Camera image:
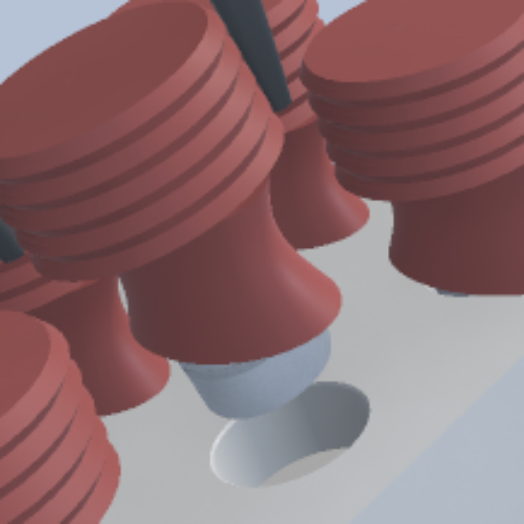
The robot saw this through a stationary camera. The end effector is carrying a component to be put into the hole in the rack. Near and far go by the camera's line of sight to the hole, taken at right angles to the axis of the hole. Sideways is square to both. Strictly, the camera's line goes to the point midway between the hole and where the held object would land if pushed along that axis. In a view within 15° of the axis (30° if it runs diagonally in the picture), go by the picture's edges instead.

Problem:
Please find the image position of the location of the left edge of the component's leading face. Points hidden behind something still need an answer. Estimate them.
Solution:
[212, 406]

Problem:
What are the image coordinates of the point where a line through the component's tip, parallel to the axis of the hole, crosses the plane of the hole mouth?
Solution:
[284, 406]

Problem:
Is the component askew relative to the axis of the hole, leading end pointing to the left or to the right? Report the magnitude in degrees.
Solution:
Right, 8°

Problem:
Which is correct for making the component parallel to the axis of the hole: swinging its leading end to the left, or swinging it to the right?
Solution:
Left

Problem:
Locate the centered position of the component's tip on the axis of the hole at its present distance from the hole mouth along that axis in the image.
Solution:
[276, 397]

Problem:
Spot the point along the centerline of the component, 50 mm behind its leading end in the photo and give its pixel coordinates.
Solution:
[130, 145]

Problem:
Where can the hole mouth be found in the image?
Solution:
[290, 432]

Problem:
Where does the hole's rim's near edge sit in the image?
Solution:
[306, 473]

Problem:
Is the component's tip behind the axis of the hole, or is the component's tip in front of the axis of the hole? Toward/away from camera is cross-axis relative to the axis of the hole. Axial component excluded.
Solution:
Behind

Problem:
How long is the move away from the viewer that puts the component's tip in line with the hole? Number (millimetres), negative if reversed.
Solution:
-8.6

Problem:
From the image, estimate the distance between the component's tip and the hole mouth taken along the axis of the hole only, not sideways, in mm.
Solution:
7.5 mm

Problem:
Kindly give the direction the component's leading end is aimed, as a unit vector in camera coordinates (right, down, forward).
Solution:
[0.37, 0.81, 0.47]

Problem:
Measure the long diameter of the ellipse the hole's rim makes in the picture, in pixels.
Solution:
164 px

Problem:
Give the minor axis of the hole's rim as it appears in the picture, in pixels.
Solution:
84 px

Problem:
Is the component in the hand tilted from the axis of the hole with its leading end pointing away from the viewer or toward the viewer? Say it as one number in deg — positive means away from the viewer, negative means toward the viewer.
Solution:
+1

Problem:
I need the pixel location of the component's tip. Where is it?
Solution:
[271, 372]
